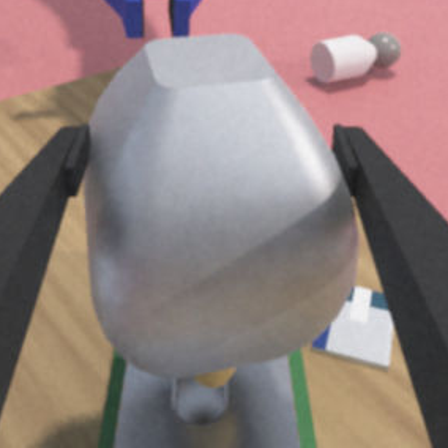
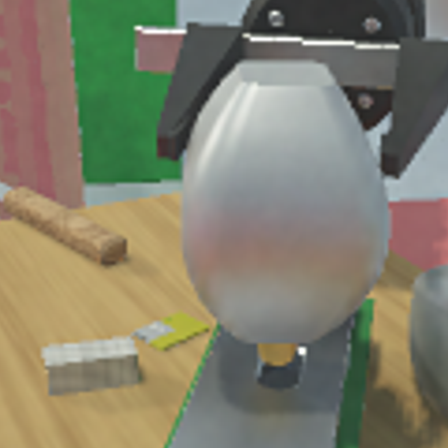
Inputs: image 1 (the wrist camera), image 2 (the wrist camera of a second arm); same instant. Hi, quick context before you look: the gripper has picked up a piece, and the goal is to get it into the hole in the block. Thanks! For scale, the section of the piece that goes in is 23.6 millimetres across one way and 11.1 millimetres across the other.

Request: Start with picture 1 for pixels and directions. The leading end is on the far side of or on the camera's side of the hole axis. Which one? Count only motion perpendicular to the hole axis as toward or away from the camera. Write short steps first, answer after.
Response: Picture 1: leading end at [207, 354], hole at [200, 377]
Picture 2: leading end at [275, 348], hole at [281, 365]
Let g be the gap along the axis, d the offset away from picture 1's camera, and s the offset to the right in picture 1
s ≈ 1.8 mm
In picture 1 it looks 5.1 mm out along the axis: 0.65 g + 0.76 d - 0.01 s = 5.1
In picture 2 it looks 4.9 mm out along the axis: 0.85 g - 0.52 d + 0.06 s = 4.9
Solving: g = 6.4 mm, d = 1.3 mm
Final answer: far side

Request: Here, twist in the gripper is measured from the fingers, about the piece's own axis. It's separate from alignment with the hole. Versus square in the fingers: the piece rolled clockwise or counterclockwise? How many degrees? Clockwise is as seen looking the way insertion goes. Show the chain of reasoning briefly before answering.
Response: Across its leading end, its midline runs from [189, 357] to [225, 351]
Square in the fingers, that would run from [188, 354] to [225, 354]
So it's rolled about 12° counterclockwise
Final answer: 12° counterclockwise

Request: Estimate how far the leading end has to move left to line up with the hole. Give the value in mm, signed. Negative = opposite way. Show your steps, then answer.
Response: Leading end at [207, 354], hole at [200, 377]
Gap along the axis ≈ 6.4 mm
Pushed straight in, it lands at [207, 373]
Its miss has a component of 7.2 px right
Scale that way ≈ 4.05 px/mm
Offset = 7.2 / 4.05 = 1.8 mm
Final answer: 1.8

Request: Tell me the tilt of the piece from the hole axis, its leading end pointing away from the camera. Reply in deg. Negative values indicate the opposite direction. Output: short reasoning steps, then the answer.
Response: Leading end at [207, 354]
50 mm back along its center line: [206, 180]
If it were straight, that would be at [207, 180]
The difference has a component of 0.4 px towards the camera
At about 2.62 px/mm, that's 0.4 / 2.62 = 0.2 mm
Its top leans asin(0.2 / 50) = 0° that way
Final answer: 0

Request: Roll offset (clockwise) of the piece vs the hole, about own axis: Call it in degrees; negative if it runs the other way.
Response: -12

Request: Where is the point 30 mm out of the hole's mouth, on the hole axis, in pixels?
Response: [199, 281]

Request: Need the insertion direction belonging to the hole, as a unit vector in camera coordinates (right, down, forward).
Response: [0.00, 0.92, 0.39]

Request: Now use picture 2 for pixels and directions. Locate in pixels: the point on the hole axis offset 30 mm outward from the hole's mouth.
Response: [284, 272]

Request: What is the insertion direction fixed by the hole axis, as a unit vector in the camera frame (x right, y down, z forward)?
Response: [-0.04, 0.87, 0.50]

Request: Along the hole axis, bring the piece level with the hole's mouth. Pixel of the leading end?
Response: [274, 366]

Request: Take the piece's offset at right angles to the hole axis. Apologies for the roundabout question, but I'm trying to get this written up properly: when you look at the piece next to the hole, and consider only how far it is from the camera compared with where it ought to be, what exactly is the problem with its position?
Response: It's too close to the camera
